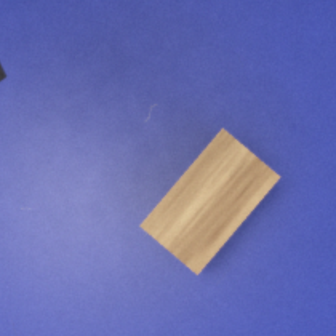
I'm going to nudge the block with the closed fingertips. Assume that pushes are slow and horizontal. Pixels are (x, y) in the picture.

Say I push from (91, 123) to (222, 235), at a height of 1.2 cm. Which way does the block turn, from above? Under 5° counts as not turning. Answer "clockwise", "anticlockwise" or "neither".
anticlockwise
